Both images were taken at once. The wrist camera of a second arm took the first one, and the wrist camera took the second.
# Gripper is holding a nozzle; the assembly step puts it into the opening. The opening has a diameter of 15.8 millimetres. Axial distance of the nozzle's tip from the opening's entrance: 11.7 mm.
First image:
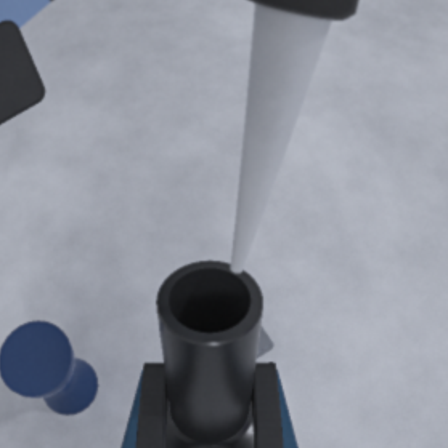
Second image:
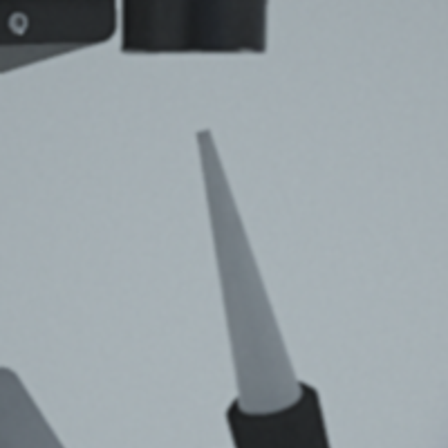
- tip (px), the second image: [202, 130]
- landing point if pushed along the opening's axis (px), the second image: [203, 53]
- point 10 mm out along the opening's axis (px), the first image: [209, 264]
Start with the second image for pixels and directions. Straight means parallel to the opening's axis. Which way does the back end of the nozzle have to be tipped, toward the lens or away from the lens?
Away from the lens
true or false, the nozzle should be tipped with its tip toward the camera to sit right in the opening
true
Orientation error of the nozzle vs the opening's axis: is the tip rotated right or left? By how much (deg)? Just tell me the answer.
left, 14.4 deg
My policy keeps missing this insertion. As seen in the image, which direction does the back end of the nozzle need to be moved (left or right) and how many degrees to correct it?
Left, 14.4 degrees
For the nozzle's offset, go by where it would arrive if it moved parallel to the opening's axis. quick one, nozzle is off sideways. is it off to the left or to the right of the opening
to the right
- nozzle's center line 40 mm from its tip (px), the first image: [287, 40]
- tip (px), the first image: [236, 269]
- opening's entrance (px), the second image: [193, 53]
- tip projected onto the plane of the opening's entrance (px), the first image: [234, 309]
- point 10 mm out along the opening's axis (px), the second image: [192, 121]
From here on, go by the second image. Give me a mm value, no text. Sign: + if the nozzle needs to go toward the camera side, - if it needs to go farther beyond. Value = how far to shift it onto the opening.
5.0
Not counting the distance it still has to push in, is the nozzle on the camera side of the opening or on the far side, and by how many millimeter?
On the far side, 5.0 mm.
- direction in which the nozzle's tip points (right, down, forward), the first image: [-0.13, 0.74, 0.66]
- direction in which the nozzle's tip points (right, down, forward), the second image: [-0.23, -0.90, -0.38]
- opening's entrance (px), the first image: [209, 299]
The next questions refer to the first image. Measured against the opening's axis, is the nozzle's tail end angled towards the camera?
no
